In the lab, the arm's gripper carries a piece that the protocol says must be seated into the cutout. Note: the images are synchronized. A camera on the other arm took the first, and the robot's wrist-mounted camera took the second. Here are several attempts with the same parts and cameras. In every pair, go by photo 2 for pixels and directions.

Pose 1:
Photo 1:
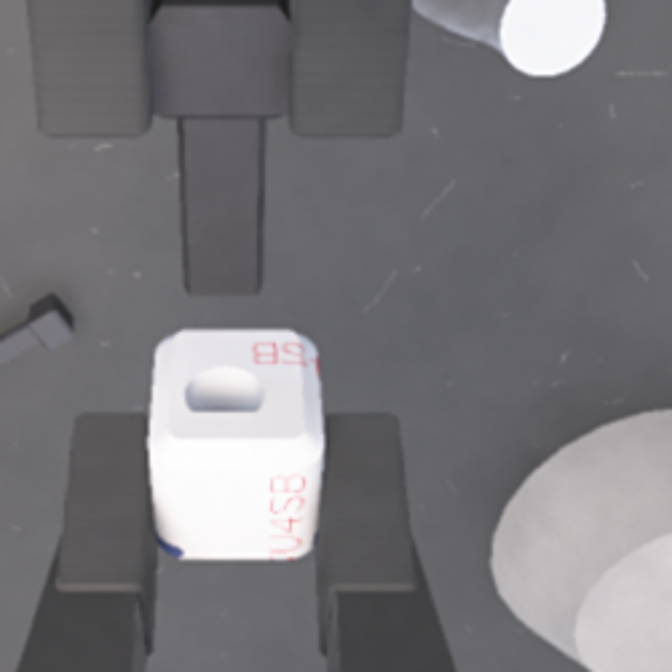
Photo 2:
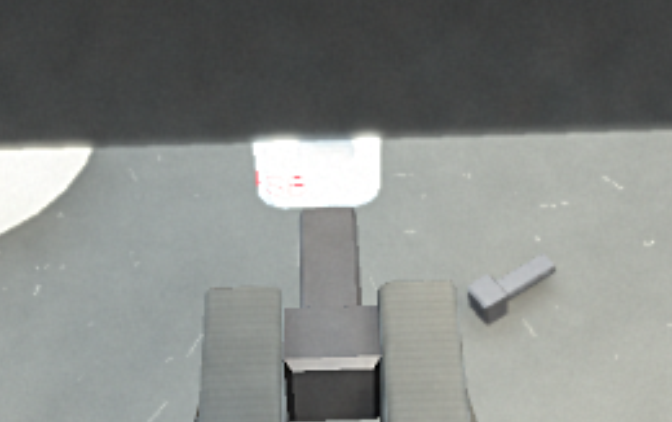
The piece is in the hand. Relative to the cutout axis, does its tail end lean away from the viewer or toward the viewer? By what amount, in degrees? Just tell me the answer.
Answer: 0.0 degrees

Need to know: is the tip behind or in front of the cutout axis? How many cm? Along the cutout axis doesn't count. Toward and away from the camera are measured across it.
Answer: 0.00 cm
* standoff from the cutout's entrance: 1.60 cm

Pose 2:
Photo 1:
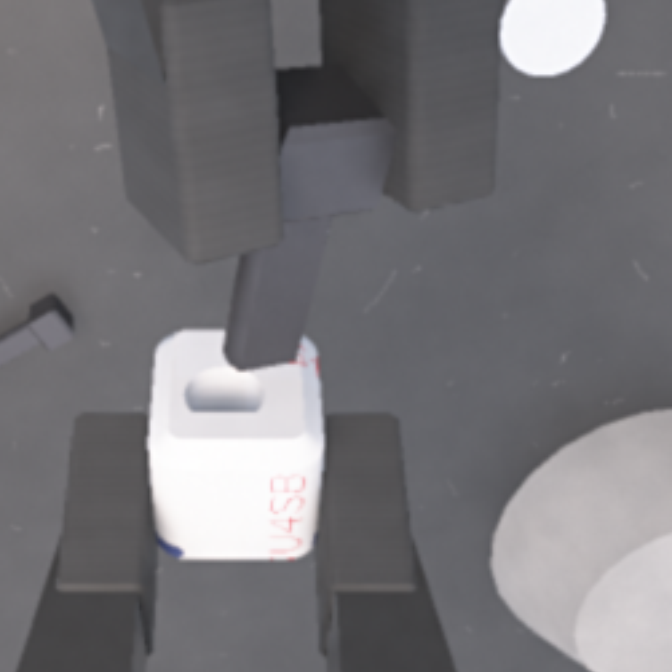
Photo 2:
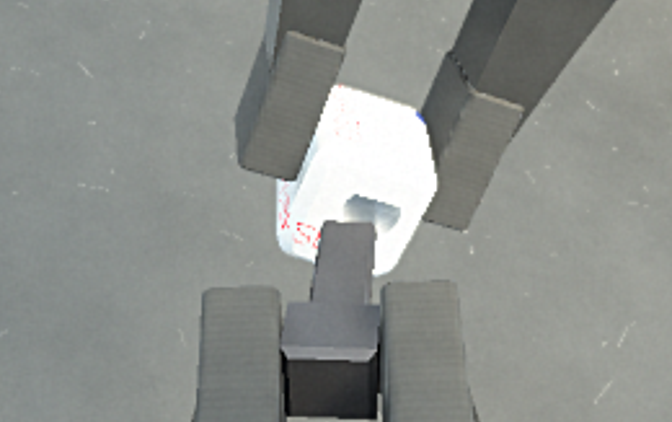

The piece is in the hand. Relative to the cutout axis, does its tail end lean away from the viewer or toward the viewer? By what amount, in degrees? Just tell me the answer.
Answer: 4.6 degrees toward

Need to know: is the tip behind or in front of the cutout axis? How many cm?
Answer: 0.17 cm in front
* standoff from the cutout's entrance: 0.62 cm
